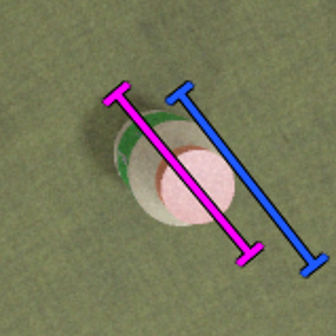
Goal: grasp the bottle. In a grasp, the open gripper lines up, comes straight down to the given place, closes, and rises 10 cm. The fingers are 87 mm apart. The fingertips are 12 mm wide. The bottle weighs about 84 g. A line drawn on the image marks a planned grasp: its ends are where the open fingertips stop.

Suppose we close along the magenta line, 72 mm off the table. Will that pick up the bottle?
Yes
